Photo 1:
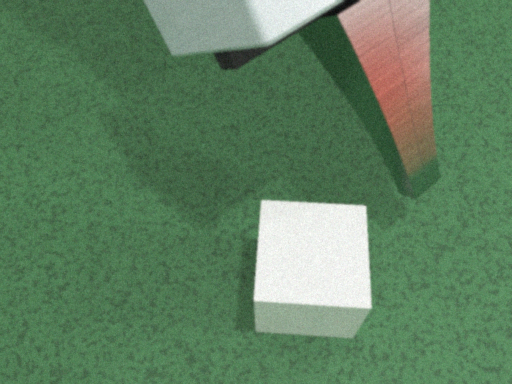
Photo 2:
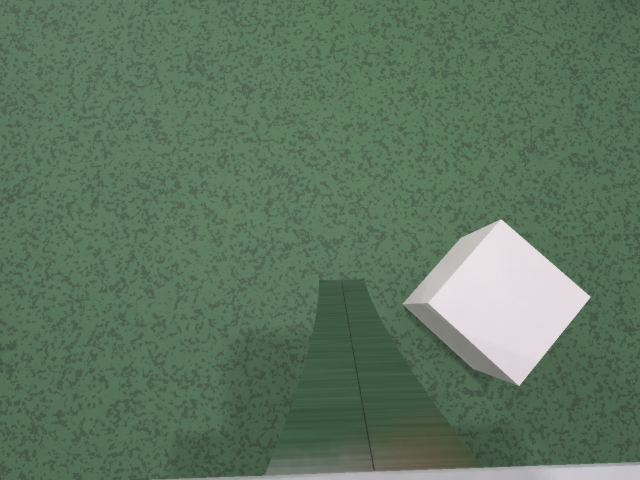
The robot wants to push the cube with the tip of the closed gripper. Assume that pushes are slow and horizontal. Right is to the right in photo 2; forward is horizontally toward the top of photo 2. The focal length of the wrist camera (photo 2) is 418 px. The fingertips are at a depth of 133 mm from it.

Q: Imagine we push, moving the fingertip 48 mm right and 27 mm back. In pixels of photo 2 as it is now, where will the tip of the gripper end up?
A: [496, 373]

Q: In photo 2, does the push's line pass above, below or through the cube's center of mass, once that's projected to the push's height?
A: Below it

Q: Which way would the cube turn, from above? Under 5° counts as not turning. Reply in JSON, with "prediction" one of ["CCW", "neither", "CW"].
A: {"prediction": "CCW"}

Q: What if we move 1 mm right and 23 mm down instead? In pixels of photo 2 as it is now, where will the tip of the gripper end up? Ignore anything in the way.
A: [339, 289]

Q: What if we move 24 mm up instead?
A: [347, 282]

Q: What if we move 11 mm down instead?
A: [338, 288]
